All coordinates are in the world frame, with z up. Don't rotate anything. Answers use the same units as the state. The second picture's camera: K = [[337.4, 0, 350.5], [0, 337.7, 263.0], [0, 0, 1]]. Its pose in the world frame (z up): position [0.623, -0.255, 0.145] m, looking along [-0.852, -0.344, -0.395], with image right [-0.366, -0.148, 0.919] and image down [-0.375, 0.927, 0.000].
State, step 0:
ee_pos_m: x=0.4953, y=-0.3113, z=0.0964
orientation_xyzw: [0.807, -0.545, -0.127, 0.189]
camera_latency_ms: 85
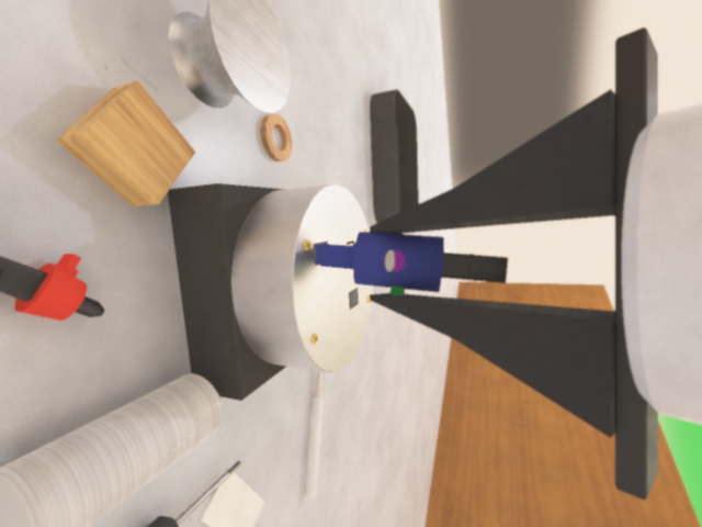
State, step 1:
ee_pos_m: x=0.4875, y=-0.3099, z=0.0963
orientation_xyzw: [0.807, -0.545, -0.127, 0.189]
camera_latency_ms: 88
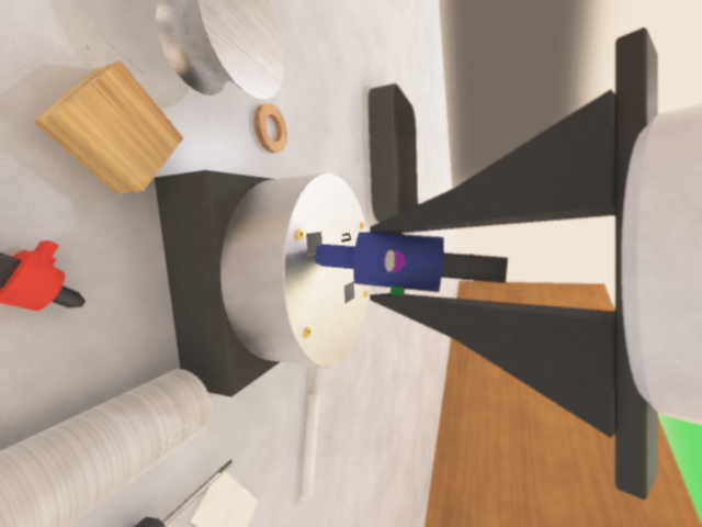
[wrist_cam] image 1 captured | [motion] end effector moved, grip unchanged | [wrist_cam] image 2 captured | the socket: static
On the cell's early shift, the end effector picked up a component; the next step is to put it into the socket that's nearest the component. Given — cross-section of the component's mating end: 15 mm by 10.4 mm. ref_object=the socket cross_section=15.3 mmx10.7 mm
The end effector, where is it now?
x=0.4875, y=-0.3099, z=0.0963

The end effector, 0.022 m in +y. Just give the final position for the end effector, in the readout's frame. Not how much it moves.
x=0.4875, y=-0.2879, z=0.0963
